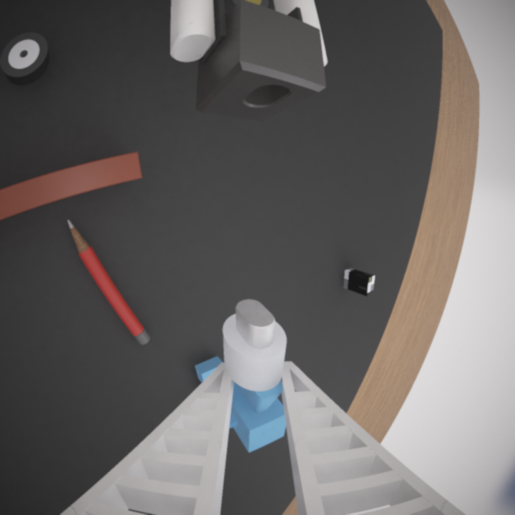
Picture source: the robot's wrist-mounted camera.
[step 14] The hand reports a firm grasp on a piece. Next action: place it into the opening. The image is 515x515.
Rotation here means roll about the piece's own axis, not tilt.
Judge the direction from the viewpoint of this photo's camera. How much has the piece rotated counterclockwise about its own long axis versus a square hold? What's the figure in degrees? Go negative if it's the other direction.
28.8
